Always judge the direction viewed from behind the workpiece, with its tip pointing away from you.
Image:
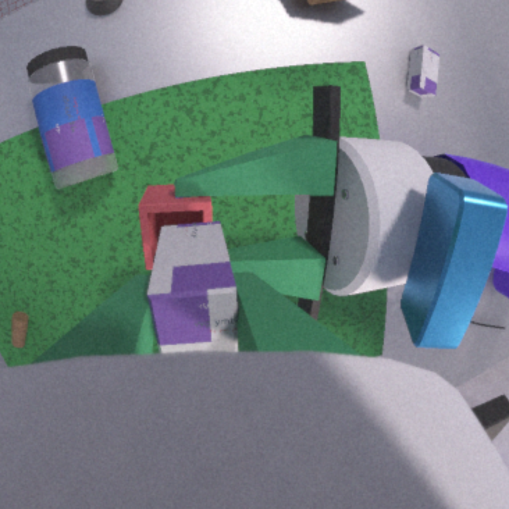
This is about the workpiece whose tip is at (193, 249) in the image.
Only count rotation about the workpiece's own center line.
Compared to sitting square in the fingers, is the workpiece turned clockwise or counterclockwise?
Counterclockwise

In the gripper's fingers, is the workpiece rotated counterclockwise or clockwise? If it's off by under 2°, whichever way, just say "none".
Counterclockwise
